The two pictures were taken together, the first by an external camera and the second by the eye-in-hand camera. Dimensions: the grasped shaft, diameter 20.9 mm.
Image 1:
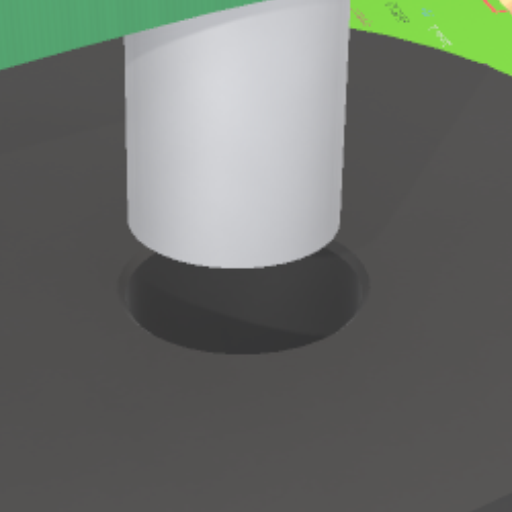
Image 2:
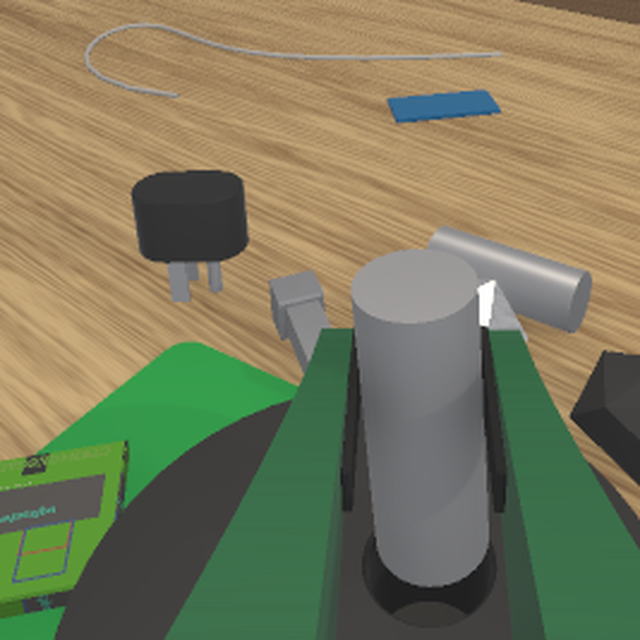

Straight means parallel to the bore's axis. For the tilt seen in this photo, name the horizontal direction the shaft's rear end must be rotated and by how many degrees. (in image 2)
Right, 3°

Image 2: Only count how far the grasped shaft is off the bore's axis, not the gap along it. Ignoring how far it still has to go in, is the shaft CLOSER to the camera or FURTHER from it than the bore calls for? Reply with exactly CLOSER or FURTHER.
CLOSER

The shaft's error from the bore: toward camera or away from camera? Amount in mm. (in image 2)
Toward camera, 0.9 mm.

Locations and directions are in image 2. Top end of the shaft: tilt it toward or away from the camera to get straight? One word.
toward

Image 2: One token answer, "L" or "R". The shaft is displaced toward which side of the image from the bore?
R

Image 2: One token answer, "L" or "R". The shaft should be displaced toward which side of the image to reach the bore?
L
